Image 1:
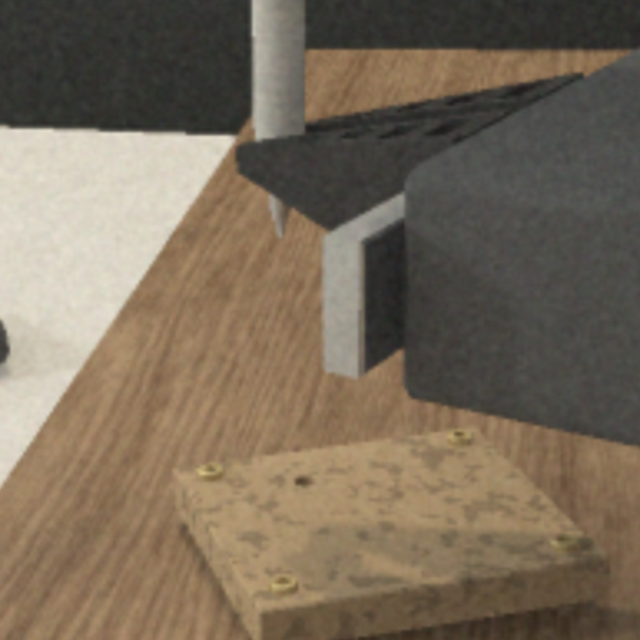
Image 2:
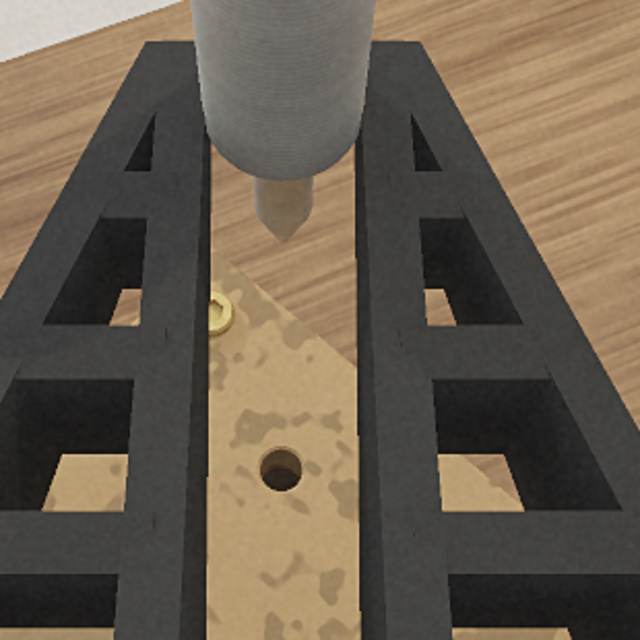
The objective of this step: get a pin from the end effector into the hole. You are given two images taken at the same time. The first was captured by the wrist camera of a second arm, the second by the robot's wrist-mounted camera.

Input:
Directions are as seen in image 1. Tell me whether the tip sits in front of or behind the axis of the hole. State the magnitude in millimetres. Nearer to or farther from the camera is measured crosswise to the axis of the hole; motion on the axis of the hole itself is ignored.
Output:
Behind, 2.4 mm

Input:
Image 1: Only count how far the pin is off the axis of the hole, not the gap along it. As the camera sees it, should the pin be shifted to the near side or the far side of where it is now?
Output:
the near side

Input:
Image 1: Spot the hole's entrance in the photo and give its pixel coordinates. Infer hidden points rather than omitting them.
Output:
(305, 480)

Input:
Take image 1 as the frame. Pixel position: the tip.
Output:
(281, 239)

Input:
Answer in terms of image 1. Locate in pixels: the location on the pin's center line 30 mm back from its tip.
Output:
(279, 63)

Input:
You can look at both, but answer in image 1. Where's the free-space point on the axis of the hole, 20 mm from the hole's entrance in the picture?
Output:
(304, 375)

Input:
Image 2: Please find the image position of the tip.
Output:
(283, 239)

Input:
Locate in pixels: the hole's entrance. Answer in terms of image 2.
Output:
(281, 469)

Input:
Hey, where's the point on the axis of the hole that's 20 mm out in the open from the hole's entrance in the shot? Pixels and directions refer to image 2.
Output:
(280, 409)

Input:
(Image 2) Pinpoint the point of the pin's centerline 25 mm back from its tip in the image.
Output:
(283, 26)

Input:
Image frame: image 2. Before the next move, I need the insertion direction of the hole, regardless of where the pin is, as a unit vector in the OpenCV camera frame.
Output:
[0.00, 0.42, 0.91]

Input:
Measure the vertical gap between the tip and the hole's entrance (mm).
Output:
43.9 mm

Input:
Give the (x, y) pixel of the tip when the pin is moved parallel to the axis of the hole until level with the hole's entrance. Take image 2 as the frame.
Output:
(283, 423)

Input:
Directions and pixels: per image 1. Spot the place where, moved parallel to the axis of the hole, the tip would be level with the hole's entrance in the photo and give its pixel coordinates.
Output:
(284, 474)
